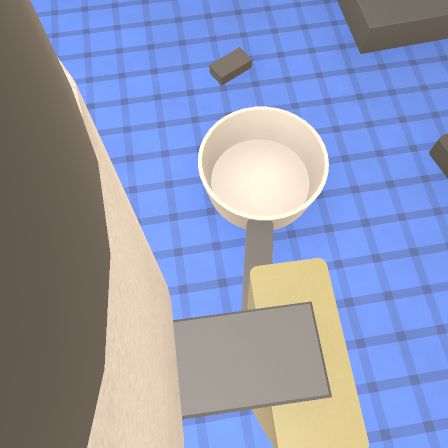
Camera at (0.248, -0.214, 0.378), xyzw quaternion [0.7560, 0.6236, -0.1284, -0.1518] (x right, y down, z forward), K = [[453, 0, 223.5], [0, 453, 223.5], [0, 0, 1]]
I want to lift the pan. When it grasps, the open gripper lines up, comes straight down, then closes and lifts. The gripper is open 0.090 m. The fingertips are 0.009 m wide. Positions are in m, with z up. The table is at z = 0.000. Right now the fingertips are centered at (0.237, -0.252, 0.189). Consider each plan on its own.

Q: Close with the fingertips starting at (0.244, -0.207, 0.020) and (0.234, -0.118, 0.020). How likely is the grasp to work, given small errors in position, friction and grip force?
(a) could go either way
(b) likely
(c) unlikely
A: c

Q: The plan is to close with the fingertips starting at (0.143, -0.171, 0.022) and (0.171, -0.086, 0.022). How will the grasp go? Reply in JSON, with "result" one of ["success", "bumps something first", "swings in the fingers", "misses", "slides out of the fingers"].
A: {"result": "bumps something first"}
